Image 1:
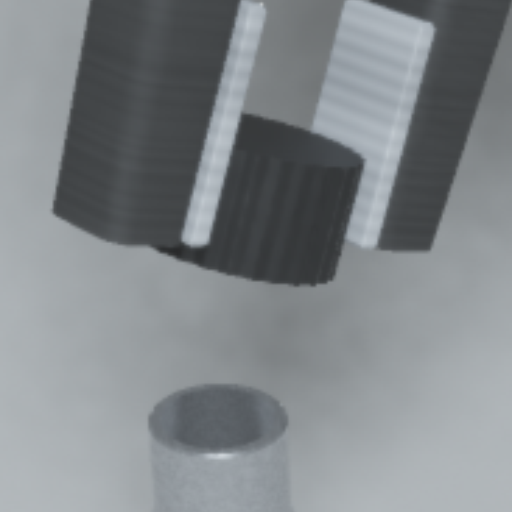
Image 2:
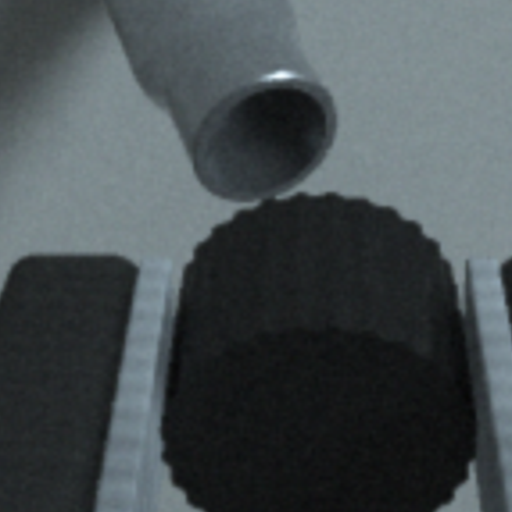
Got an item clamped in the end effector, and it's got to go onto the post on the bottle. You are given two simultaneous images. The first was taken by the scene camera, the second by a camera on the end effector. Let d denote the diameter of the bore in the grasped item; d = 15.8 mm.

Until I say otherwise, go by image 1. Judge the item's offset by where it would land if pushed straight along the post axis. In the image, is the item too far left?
No
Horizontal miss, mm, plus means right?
1.9 mm
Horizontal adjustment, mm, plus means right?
-1.9 mm
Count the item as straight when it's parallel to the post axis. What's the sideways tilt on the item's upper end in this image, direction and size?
Right, 16.7°
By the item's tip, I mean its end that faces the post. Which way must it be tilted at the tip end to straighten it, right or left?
right
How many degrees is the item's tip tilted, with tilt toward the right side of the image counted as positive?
-16.7°
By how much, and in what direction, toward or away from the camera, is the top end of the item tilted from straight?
14.1° away from the camera
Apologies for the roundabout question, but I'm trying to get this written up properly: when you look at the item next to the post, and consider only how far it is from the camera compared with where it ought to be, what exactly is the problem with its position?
It's too far from the camera
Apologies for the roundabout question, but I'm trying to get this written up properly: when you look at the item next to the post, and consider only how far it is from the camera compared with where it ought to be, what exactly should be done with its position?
Move it closer to the camera
